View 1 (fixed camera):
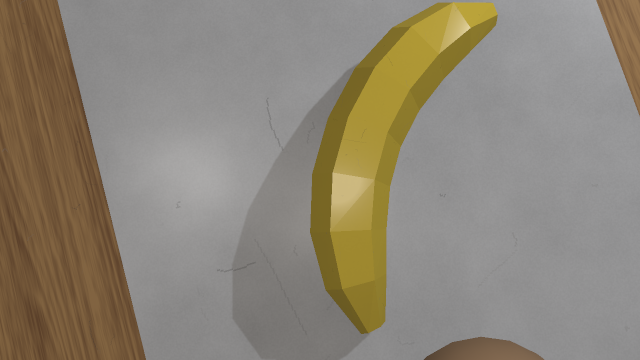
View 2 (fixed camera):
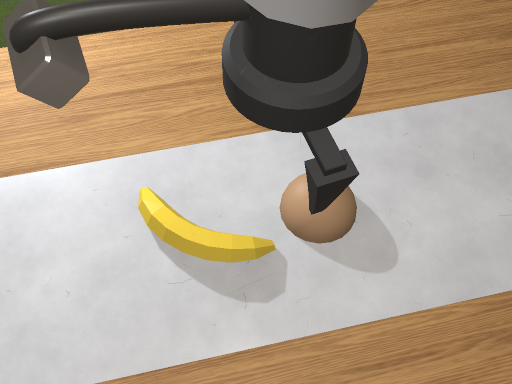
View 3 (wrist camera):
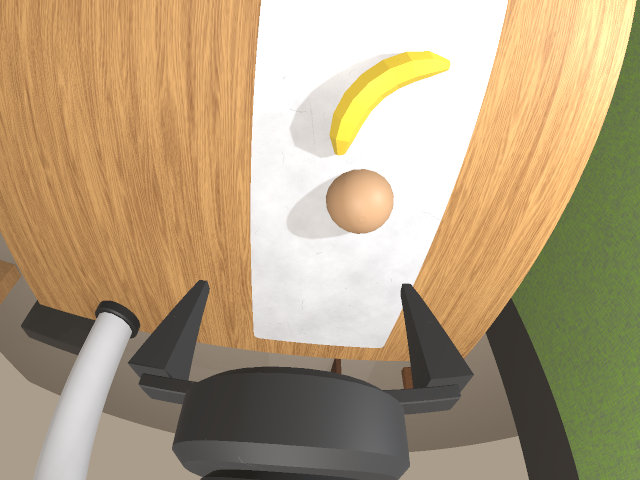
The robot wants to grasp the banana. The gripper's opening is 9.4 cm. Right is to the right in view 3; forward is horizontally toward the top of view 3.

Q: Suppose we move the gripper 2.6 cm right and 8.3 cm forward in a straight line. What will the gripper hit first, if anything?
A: Nothing
